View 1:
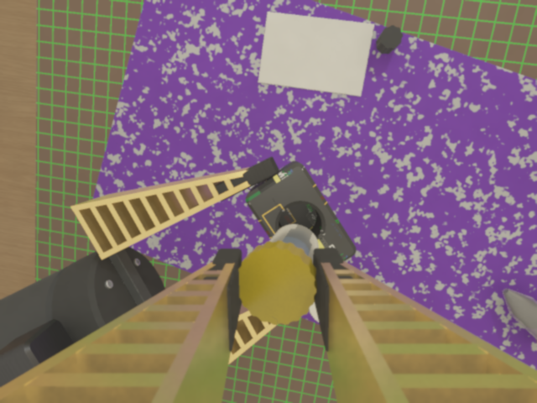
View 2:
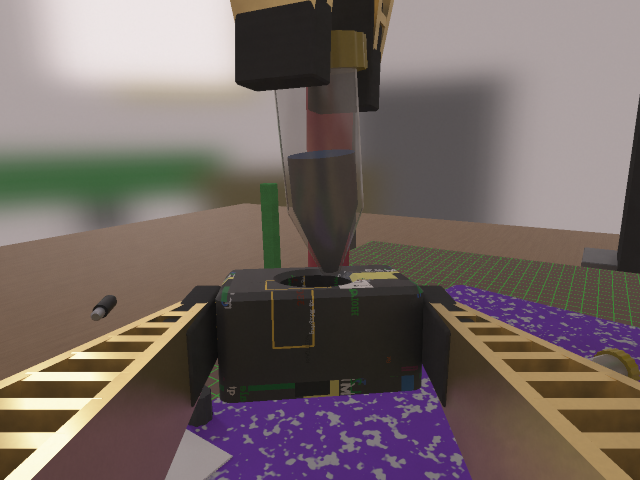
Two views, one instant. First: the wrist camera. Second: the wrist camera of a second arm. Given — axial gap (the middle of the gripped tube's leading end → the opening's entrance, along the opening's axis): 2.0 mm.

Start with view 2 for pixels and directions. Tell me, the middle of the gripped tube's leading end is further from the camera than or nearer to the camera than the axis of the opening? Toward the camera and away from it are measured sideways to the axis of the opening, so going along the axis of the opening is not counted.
nearer
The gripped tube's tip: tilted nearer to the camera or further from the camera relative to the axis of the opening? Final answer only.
further
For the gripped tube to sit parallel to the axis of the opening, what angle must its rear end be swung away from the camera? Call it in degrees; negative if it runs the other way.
11
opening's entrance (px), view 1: (300, 225)
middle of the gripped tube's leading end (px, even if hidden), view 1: (300, 236)
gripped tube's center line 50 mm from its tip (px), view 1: (283, 270)
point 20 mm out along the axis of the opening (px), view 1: (303, 235)
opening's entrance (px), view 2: (315, 277)
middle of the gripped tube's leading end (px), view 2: (330, 272)
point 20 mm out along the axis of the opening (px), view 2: (315, 214)
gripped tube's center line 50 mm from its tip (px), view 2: (317, 104)
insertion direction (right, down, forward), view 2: [0.01, 0.99, 0.12]
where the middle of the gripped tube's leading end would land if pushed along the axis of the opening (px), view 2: (330, 278)
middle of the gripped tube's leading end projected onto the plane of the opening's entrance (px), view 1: (300, 235)
